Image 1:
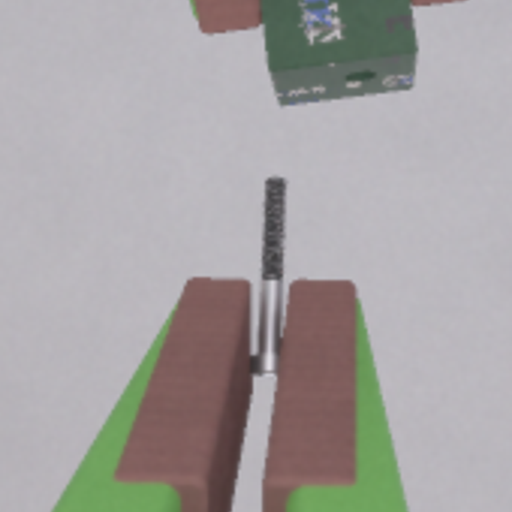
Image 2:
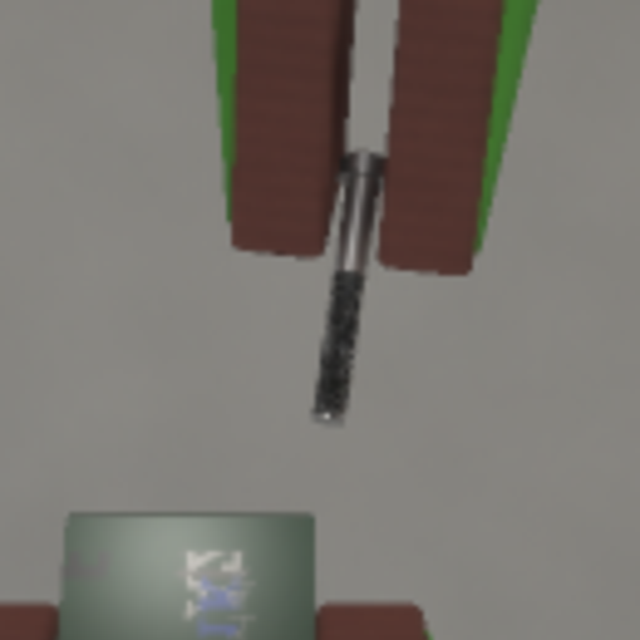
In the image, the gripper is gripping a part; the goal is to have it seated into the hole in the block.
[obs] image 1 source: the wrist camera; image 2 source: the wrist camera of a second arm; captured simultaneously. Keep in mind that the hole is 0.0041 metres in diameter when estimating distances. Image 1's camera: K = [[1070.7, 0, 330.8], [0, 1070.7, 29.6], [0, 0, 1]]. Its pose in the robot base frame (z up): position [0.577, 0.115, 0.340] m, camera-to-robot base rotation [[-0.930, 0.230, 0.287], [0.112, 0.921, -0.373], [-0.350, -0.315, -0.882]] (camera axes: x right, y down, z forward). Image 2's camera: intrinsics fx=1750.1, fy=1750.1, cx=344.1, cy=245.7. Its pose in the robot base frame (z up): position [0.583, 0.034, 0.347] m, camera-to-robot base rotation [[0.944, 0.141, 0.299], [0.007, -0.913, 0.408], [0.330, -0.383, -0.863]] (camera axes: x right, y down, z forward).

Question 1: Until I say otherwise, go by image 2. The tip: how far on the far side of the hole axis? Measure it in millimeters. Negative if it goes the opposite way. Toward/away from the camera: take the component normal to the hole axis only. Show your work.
Image 2: tip at (328, 421), hole at (170, 540)
Image 1: tip at (276, 179), hole at (360, 76)
Let g be the gap along the axis, d the offset away from image 2's camera, and s the offset to the right in image 2
s ≈ 12.7 mm
In image 2 it looks 10.1 mm out along the axis: 0.96 g - 0.29 d + 0.01 s = 10.1
In image 1 it looks 11.6 mm out along the axis: 0.96 g + 0.29 d = 11.6
Solving: g = 11.2 mm, d = 2.8 mm
Answer: 2.8

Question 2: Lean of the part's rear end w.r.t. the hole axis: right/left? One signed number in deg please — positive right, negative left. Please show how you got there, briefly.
Tip at (328, 421)
20 mm back along its center line: (360, 202)
If it were straight, that would be at (328, 208)
The difference has a component of 30.8 px right
At about 11.33 px/mm, that's 30.8 / 11.33 = 2.7 mm
Its rear end leans asin(2.7 / 20) = 8° that way, so its tip points left
Answer: 8

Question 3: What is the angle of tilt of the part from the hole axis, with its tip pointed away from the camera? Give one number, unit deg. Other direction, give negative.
5

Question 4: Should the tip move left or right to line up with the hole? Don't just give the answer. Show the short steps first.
Tip at (328, 421), hole at (170, 540)
Gap along the axis ≈ 11.2 mm
Pushed straight in, it lands at (328, 552)
Its miss has a component of 158.9 px right
Scale that way ≈ 12.55 px/mm
Offset = 158.9 / 12.55 = 12.7 mm
Answer: Left
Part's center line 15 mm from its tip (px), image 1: (271, 298)
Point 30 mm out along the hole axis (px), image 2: (183, 202)
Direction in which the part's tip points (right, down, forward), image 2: [-0.14, 0.92, -0.36]
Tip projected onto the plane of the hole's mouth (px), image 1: (266, 96)
